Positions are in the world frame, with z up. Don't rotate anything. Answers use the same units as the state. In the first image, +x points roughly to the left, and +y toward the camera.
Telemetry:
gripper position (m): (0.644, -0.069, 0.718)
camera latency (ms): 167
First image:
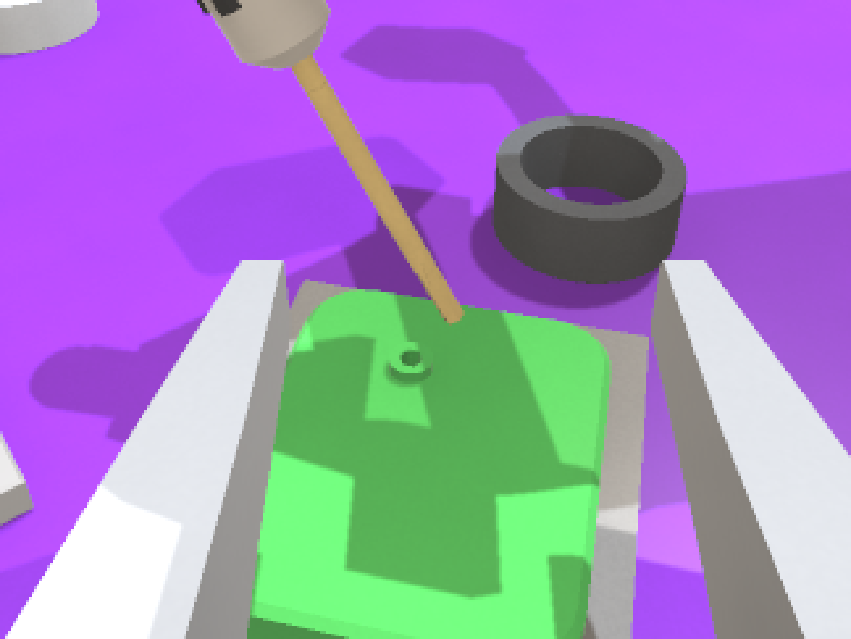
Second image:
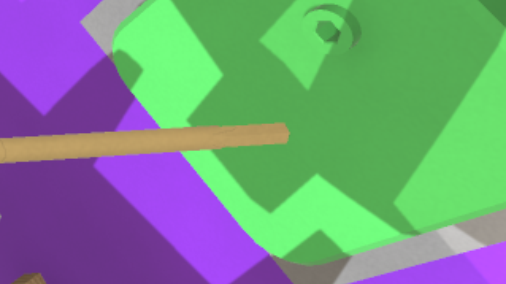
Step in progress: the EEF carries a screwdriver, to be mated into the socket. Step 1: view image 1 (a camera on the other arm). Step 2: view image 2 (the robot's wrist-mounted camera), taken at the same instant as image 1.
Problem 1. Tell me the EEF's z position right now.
0.718 m
